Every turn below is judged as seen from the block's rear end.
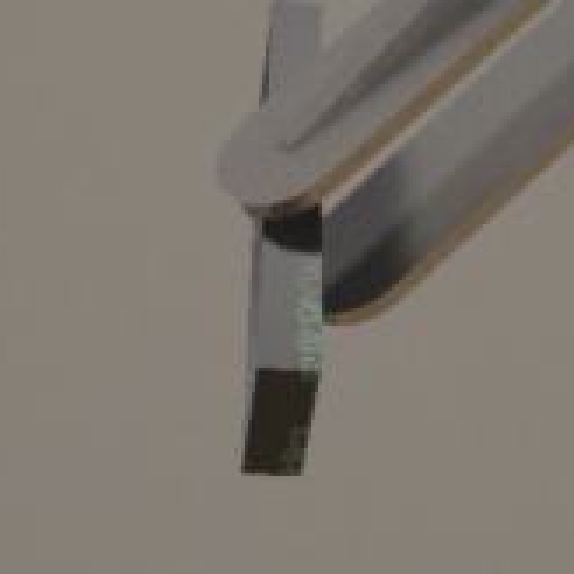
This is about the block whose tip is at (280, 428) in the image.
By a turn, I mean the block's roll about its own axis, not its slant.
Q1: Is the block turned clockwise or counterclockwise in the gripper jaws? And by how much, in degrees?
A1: counterclockwise, 31 degrees
